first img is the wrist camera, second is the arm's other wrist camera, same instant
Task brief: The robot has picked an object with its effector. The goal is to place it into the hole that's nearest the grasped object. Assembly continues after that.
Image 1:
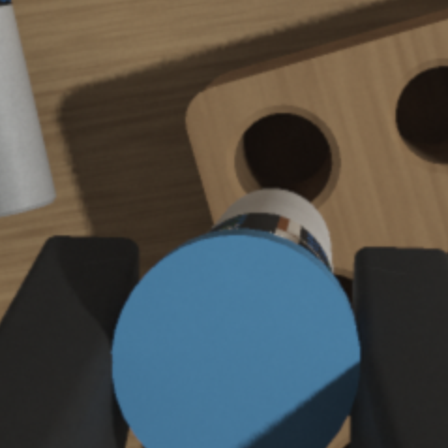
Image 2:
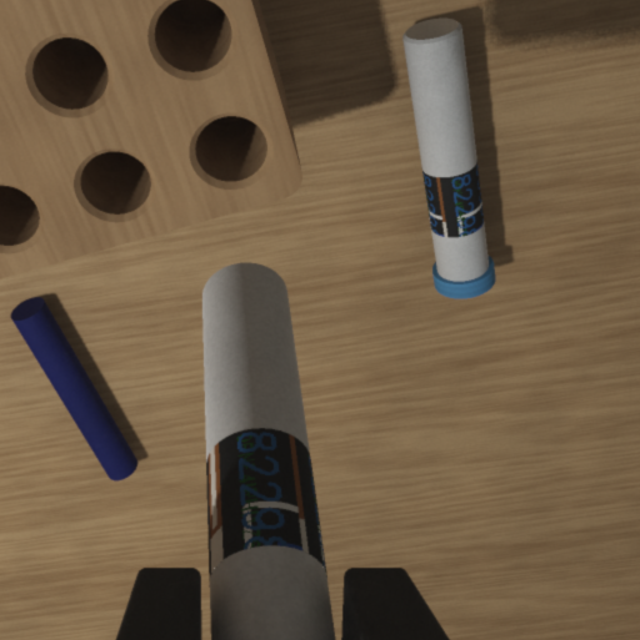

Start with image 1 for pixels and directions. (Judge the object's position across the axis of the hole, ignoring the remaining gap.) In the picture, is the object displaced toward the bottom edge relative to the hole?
Yes

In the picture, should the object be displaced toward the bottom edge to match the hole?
No

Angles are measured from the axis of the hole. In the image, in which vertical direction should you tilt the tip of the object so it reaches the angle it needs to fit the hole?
Up
